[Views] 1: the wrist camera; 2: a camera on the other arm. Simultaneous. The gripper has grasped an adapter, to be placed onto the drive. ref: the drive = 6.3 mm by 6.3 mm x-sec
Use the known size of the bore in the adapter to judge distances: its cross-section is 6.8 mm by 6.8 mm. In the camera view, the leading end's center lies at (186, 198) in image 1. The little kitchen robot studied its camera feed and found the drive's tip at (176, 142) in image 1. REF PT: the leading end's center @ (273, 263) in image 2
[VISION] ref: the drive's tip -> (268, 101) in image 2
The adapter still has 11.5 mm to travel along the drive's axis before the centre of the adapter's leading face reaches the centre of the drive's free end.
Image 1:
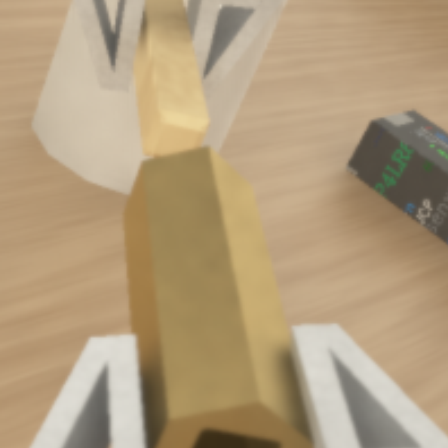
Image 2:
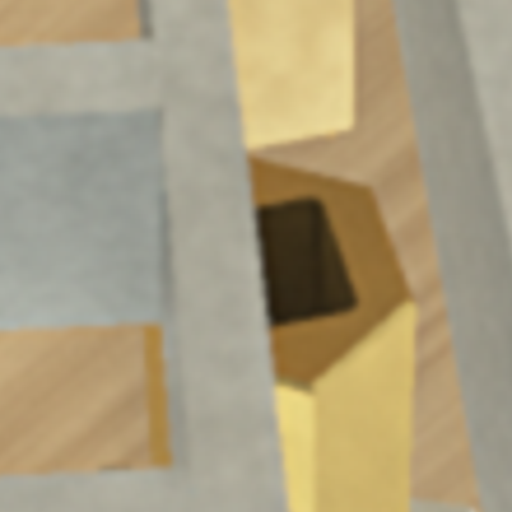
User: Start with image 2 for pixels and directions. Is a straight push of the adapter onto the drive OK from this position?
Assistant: Yes. It's lined up and straight, so guide it straight on.
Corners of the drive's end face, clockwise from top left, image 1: (161, 118), (205, 128), (190, 166), (148, 156)
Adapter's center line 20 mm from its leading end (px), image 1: (205, 320)
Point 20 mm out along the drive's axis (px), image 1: (193, 246)
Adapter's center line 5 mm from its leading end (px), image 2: (274, 329)
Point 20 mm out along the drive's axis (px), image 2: (273, 374)
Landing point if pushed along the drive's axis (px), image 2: (271, 101)
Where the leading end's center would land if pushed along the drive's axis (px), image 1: (177, 142)
